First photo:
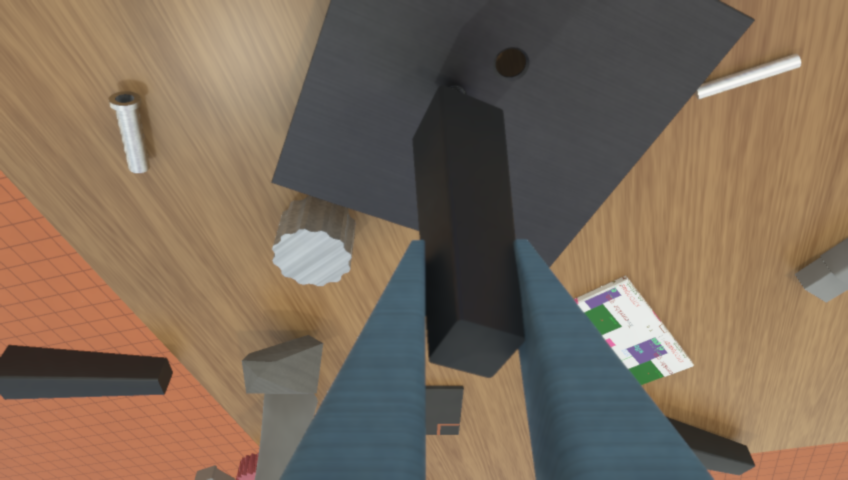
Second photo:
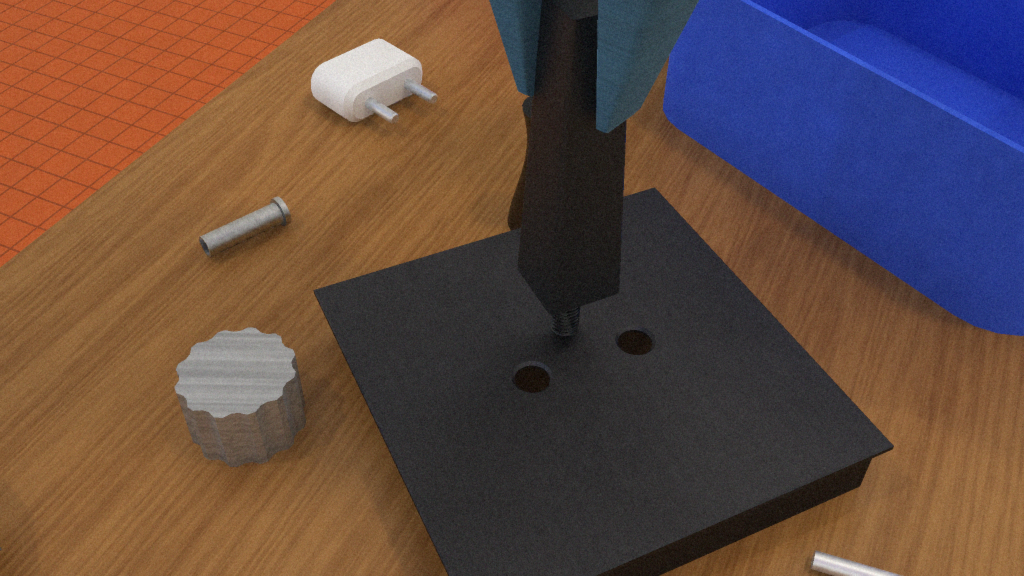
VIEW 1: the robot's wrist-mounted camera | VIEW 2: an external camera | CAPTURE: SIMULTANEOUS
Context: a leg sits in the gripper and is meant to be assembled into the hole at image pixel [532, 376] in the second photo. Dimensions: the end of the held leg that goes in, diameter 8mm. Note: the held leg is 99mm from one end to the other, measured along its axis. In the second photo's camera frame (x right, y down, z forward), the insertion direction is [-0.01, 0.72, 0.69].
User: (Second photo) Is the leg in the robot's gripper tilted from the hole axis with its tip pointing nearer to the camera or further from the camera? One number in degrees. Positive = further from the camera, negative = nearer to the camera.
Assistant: 0.0
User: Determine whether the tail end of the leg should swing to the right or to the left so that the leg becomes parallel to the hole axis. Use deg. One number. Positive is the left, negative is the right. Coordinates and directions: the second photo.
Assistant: 0.0
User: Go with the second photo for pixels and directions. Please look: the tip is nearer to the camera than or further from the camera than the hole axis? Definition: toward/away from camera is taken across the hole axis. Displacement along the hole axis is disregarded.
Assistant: further
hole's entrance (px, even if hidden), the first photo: (464,145)
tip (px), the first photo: (454,96)
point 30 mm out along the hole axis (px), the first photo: (470,199)
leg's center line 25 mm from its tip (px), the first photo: (458,139)
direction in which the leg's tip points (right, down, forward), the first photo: [0.00, -0.67, 0.74]
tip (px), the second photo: (564,326)
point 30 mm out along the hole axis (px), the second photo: (535,295)
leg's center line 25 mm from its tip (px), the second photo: (569,260)
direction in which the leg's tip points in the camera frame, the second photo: [-0.01, 0.72, 0.69]
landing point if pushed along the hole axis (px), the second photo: (564,330)
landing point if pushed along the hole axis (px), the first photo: (454,94)
